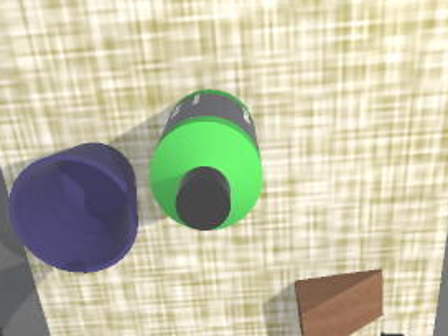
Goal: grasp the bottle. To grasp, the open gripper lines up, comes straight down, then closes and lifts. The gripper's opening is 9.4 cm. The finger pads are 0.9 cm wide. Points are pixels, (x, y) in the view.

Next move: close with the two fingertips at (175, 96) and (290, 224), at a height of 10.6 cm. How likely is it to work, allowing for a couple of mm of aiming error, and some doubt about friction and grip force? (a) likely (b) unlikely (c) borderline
b
